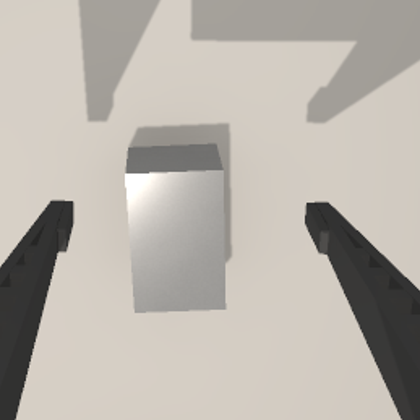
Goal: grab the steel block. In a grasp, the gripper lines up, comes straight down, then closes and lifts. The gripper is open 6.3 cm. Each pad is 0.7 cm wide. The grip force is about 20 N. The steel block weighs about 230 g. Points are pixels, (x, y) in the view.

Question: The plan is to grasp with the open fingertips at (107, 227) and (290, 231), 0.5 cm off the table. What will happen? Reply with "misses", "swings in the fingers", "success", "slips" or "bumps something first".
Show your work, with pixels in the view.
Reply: Way in: clear.
The fingers overlap it by 1.5 cm from their tips.
Width at the pads: 2.9 cm
Once gripped, the pads press on it about 5° from head-on.
Weight: about 230 g
Center of mass: (176, 226), 0.4 cm horizontally from the middle of where it's gripped
The pads can hold that.
Answer: success
